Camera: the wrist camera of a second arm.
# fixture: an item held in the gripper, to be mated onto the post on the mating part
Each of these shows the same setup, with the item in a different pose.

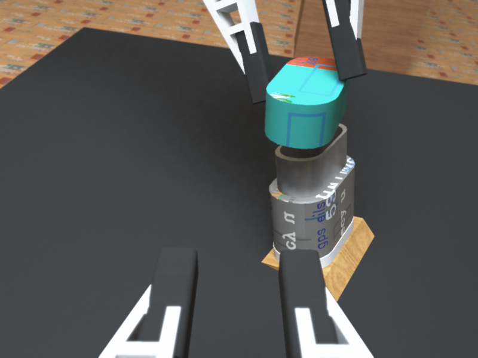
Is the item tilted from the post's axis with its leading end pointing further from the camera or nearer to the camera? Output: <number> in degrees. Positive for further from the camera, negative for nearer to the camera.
6.1

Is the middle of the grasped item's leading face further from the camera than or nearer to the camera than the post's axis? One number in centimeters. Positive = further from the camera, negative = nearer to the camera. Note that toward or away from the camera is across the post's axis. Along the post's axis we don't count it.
-0.60

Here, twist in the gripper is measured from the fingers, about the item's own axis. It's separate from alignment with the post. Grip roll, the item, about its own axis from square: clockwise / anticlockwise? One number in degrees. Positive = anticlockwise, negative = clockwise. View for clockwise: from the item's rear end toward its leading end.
-3.6

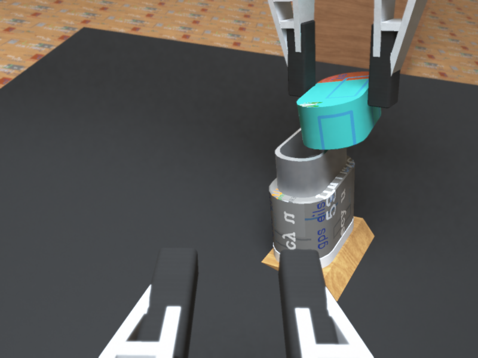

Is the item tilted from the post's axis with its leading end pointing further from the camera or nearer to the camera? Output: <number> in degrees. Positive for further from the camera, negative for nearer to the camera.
-2.7

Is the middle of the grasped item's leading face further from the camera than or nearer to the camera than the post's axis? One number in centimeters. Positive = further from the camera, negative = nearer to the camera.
0.69

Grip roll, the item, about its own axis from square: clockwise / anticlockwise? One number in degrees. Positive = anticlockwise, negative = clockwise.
12.0

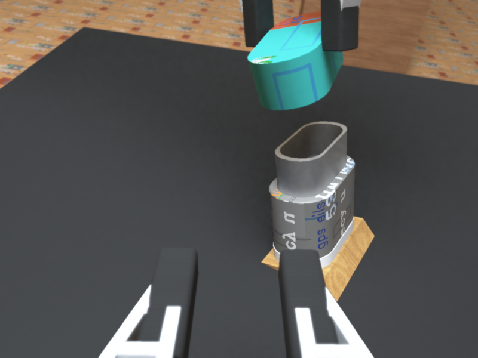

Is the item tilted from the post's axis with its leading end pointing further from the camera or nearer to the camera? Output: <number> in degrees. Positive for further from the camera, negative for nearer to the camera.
6.7

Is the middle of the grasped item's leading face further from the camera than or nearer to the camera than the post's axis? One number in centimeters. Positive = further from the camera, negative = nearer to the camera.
-0.69

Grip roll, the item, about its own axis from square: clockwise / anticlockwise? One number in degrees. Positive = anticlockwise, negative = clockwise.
29.3

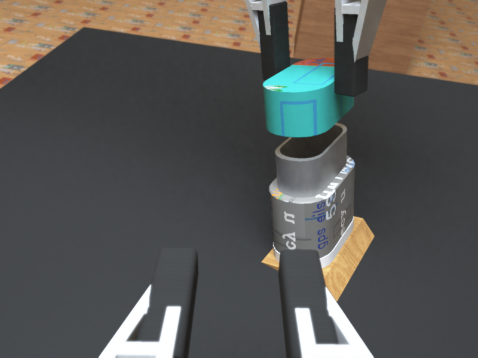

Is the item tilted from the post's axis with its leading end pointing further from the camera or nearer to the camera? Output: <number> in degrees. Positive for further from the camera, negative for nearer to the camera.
0.0

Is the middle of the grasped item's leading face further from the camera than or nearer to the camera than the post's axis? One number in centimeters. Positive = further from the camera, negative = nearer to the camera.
0.02

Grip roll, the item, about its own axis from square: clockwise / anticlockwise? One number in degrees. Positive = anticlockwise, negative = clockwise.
16.4

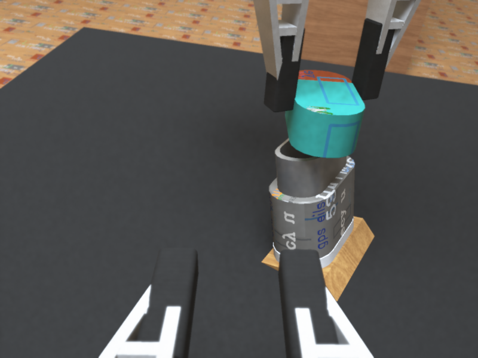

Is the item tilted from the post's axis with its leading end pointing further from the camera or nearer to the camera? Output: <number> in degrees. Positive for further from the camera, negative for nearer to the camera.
2.9

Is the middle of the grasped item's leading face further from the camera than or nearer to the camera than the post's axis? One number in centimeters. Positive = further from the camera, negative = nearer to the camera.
-0.11

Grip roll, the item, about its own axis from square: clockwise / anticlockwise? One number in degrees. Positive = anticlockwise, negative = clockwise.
-26.3
